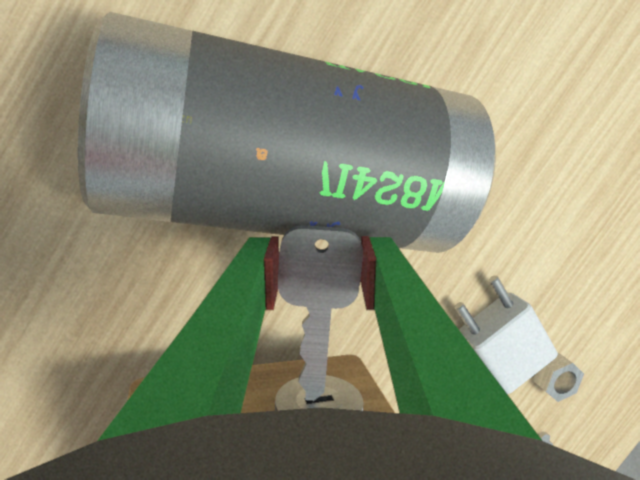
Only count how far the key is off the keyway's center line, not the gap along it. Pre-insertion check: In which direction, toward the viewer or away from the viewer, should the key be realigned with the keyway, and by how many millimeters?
Away from the viewer, 1 mm

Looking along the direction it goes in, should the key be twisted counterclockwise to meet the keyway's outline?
Yes.

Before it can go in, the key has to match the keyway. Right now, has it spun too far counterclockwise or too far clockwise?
clockwise

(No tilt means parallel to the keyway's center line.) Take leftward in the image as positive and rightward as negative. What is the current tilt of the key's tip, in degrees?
2°

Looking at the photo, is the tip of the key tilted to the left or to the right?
To the left.

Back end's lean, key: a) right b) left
a

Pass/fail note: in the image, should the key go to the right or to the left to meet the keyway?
To the right
